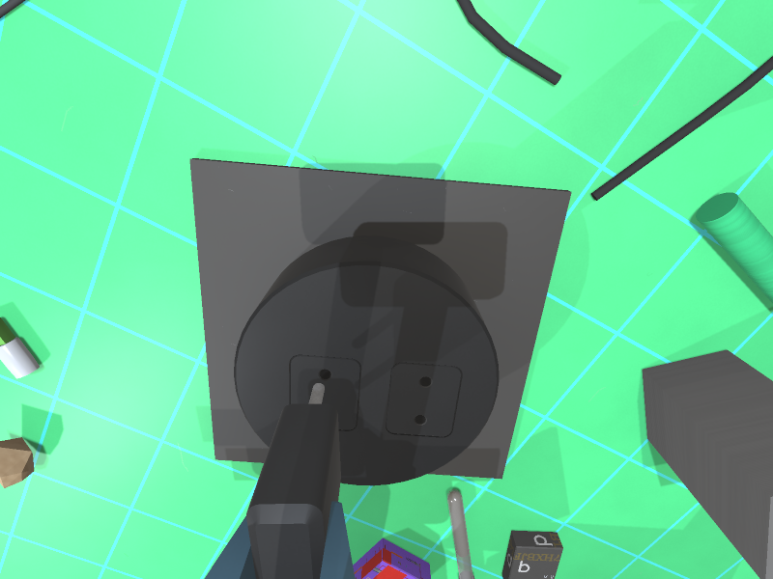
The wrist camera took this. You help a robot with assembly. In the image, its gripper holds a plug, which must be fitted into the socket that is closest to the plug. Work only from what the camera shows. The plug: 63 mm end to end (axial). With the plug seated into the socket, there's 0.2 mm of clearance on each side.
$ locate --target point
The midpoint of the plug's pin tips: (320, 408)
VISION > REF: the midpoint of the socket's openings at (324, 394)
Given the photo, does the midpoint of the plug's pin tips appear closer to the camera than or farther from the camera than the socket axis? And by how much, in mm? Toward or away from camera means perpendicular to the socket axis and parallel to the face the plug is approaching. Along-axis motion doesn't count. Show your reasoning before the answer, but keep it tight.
Leading end at (320, 408), socket at (324, 394)
Gap along the axis ≈ 12.4 mm
Pushed straight in, it lands at (324, 389)
Its miss has a component of 5.2 px closer to the camera
Scale that way ≈ 2.04 px/mm
Offset = 5.2 / 2.04 = 2.5 mm
=> 2.5 mm closer
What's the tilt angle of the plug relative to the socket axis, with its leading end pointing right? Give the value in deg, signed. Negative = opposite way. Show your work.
Leading end at (320, 408)
50 mm back along its center line: (296, 521)
If it were straight, that would be at (293, 524)
The difference has a component of 1.8 px right
At about 3.69 px/mm, that's 1.8 / 3.69 = 0.5 mm
Its rear end leans asin(0.5 / 50) = 1° that way, so its leading end points left
=> -1
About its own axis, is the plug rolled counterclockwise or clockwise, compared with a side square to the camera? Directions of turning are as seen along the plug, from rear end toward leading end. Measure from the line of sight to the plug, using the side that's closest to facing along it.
Counterclockwise
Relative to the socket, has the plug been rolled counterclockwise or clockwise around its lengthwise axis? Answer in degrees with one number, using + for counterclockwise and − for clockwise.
5
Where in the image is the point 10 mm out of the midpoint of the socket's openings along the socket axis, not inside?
(320, 409)
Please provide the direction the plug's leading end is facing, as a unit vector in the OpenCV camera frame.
[-0.01, -0.36, 0.93]
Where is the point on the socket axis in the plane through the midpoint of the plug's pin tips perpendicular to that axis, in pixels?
(320, 414)
